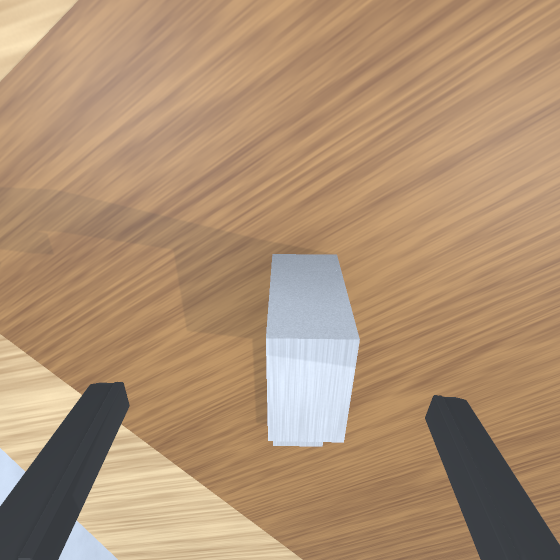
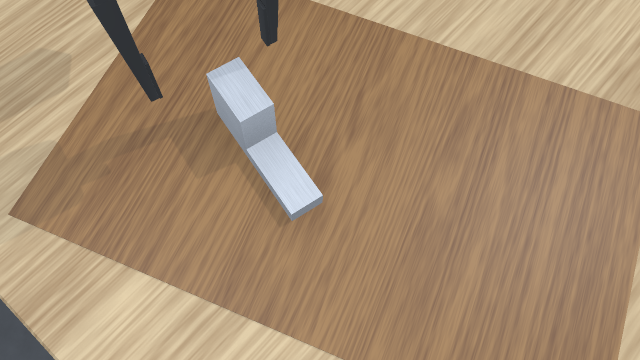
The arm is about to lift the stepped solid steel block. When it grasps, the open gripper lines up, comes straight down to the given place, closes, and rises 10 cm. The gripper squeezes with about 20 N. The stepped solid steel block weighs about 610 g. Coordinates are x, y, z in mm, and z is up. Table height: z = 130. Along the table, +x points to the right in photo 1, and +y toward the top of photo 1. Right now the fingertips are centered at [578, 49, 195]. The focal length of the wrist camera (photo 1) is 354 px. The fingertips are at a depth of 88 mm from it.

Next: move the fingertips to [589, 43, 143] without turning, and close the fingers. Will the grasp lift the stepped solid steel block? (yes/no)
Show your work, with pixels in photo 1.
Open fingertips: [212, 297] and [407, 305]
Their height above the table: 13 mm
Way in: clear.
The fingers overlap it by 38 mm from their tips.
Width at the pads: 25 mm
Once gripped, the pads press on it head-on.
Weight: about 610 g
Center of mass: [303, 357], 22 mm horizontally from the middle of where it's gripped
The pads can hold that.
Answer: yes

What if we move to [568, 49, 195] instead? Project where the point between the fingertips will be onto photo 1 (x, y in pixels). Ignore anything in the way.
[236, 399]

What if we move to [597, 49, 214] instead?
[371, 475]
